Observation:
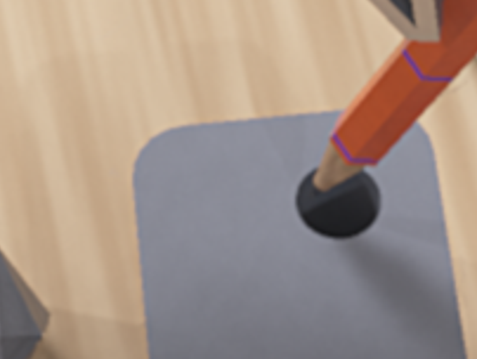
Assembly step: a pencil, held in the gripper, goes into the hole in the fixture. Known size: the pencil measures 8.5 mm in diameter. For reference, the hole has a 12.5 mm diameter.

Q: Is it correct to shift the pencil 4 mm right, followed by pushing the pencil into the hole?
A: Not yet. Tilt the pencil's top 19° left, pivoting on its bottom. Then make that move, and push it straight in.

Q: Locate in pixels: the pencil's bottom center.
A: (311, 194)

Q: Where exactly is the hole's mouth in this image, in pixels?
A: (338, 200)

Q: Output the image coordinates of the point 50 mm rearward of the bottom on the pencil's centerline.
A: (452, 31)

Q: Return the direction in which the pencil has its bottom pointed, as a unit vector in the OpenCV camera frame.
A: [-0.28, 0.32, 0.90]

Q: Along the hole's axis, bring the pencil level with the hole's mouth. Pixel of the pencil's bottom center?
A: (310, 205)

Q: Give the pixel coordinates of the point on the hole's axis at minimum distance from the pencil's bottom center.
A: (339, 190)

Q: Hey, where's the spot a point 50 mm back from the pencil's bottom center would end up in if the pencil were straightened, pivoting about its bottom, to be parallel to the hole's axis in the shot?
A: (321, 3)
